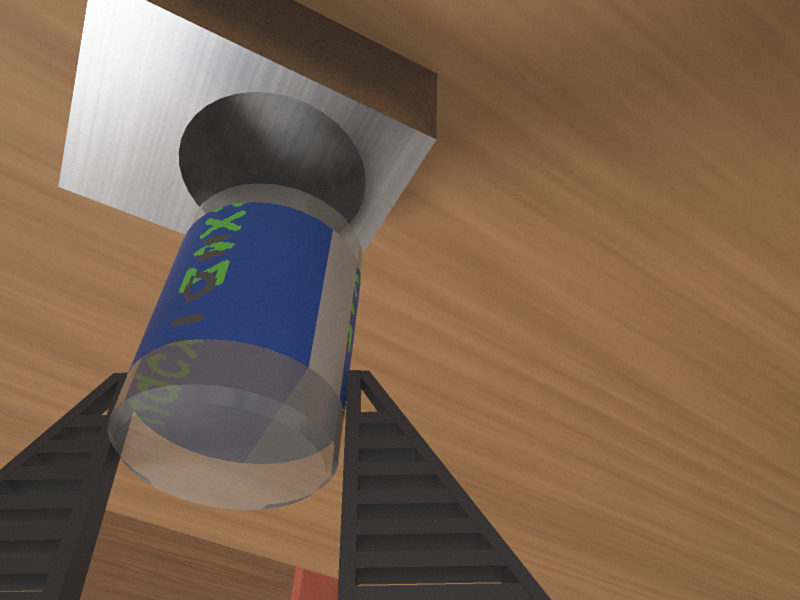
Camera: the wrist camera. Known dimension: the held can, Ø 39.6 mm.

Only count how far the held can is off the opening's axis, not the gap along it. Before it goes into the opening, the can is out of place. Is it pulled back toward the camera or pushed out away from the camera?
Pushed out
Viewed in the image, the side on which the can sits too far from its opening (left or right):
Right
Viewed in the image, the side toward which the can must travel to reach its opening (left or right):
Left
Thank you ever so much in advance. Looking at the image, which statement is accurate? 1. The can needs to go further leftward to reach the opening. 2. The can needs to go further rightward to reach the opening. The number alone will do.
1
